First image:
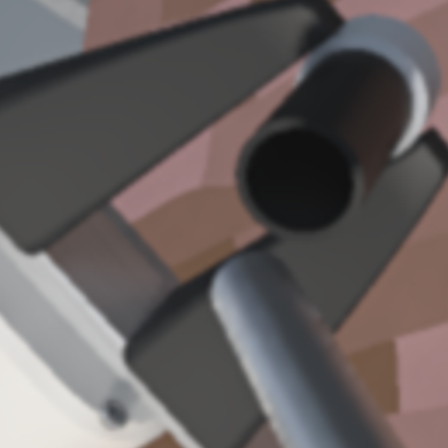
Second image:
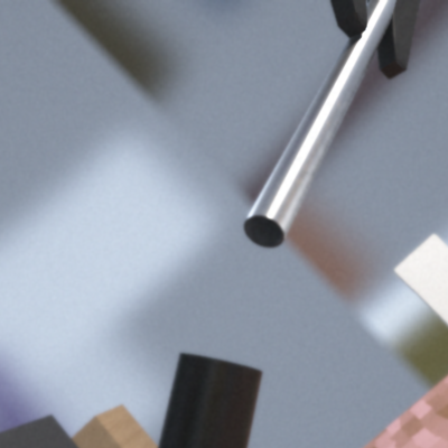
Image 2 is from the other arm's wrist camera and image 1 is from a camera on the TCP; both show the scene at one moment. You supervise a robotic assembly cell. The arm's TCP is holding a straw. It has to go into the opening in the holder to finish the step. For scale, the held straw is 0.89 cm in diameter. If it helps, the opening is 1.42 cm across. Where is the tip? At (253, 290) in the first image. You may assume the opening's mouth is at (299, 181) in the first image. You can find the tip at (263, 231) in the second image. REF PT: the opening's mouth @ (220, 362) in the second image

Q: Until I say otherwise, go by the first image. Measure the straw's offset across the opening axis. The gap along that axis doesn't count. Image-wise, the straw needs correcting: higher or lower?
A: Higher
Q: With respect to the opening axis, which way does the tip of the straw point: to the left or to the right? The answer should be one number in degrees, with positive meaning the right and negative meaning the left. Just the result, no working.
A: -28
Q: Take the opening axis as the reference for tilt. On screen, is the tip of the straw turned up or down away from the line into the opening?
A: down
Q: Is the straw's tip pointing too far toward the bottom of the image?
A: Yes
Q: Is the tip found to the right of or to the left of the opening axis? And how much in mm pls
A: Right, 3 mm
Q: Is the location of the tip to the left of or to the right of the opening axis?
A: Right
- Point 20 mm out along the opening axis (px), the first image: (252, 244)
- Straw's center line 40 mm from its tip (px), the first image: (338, 440)
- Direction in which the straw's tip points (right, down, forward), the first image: [-0.37, -0.20, 0.91]
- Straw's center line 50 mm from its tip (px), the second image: (330, 105)
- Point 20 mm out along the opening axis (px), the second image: (241, 265)
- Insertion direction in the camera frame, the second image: [-0.22, 0.96, -0.17]
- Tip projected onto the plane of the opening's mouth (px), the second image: (235, 366)
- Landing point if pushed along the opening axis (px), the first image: (319, 195)
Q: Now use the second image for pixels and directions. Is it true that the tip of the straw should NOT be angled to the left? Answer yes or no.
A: yes
